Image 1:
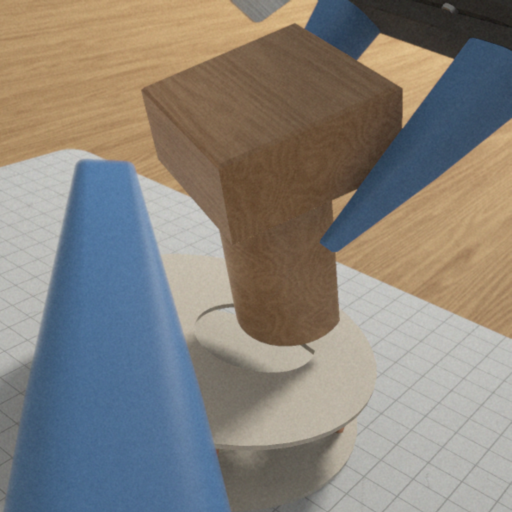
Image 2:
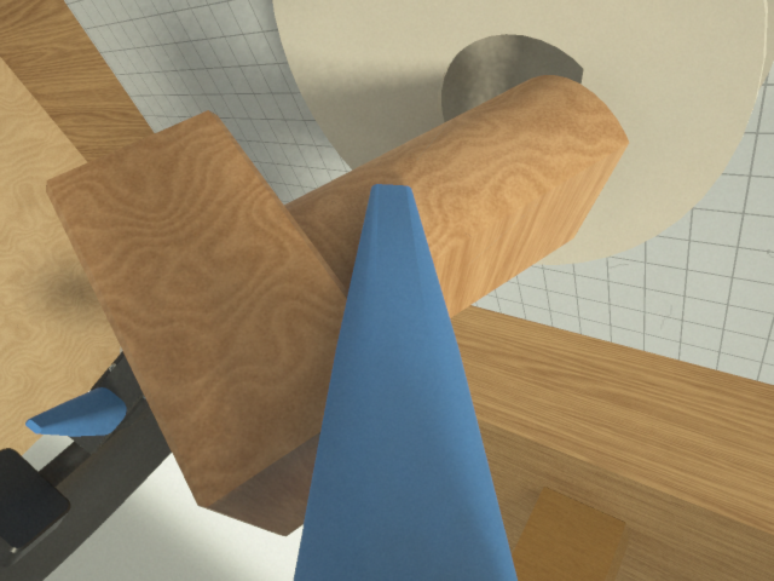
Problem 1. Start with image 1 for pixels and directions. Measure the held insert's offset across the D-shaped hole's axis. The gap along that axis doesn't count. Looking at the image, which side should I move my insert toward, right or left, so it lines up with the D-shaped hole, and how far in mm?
Left, 10 mm

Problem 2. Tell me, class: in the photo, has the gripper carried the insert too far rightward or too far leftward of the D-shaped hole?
It has carried it too far rightward.

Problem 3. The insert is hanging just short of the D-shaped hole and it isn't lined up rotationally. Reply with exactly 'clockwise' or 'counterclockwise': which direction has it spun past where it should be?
clockwise

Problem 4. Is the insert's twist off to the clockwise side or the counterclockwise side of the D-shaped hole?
clockwise

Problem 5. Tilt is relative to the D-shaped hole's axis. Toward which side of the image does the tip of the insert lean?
Right

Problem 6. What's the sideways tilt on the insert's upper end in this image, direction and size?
Left, 15°

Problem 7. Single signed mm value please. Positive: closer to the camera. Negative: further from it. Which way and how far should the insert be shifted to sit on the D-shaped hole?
12

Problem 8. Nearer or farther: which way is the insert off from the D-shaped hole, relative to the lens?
Farther

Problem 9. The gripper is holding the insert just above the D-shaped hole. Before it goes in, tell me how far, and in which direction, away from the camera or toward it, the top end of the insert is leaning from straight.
17 degrees, toward the camera

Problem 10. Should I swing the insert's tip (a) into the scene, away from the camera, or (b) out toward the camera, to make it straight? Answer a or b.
b
